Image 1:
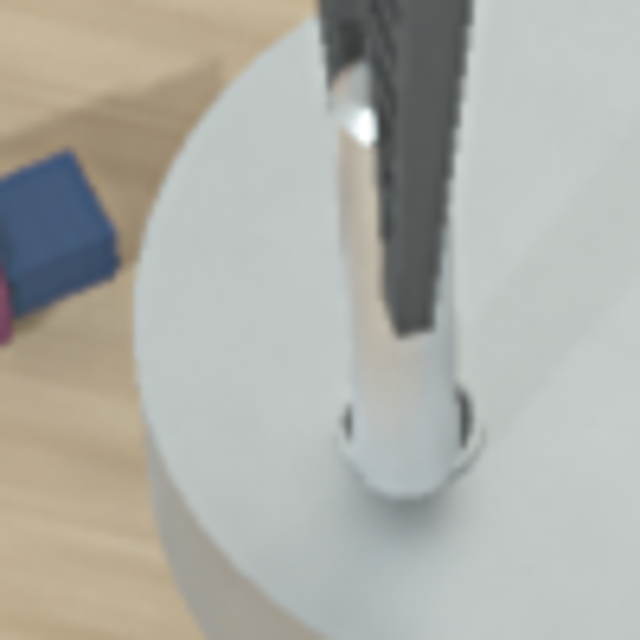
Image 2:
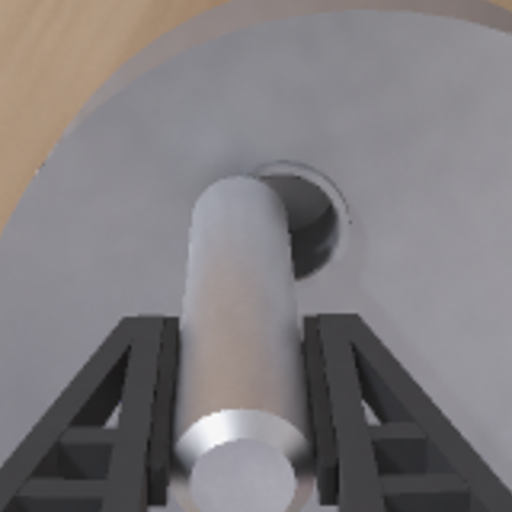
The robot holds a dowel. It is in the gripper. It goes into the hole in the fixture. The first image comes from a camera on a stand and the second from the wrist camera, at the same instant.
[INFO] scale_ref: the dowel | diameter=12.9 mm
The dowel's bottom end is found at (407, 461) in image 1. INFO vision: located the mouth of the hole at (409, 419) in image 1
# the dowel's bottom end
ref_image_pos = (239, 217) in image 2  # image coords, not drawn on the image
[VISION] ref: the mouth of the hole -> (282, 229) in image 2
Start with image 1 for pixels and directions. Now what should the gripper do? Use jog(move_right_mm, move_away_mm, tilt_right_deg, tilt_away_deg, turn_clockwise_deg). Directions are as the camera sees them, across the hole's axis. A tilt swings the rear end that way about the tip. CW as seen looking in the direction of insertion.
jog(0.4, 6.2, 1, -3, 0)
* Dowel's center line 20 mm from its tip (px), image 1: (402, 362)
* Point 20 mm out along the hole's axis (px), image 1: (406, 326)
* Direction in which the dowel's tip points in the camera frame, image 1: [-0.03, 0.69, 0.73]
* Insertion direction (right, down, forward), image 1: [-0.04, 0.65, 0.76]
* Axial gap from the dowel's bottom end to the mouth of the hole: 0.4 mm
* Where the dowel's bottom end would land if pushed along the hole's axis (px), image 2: (239, 216)
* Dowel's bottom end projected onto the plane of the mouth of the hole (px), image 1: (407, 462)
